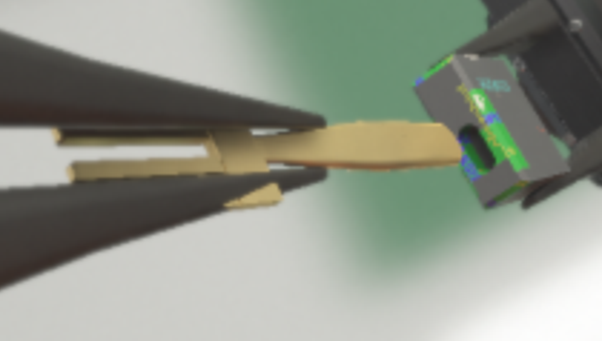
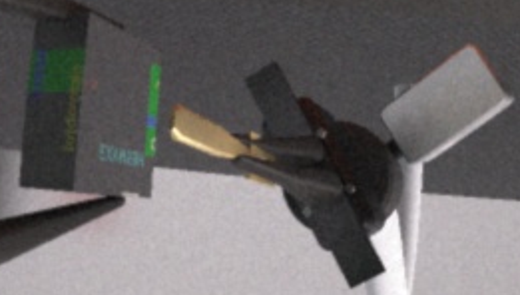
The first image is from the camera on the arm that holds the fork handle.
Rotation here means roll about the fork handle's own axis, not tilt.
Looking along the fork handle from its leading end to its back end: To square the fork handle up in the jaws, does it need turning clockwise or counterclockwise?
Counterclockwise
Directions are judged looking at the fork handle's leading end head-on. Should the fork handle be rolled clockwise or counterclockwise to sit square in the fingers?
Counterclockwise
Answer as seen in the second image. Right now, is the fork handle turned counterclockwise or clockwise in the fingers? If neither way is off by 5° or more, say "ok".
Clockwise
